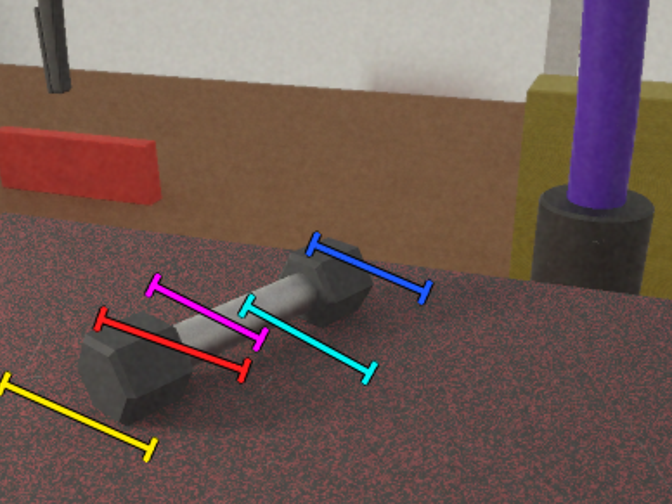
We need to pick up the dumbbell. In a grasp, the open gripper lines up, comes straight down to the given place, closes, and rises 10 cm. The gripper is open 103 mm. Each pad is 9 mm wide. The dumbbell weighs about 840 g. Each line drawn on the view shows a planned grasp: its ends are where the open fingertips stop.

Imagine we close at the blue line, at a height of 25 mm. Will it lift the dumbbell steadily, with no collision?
No
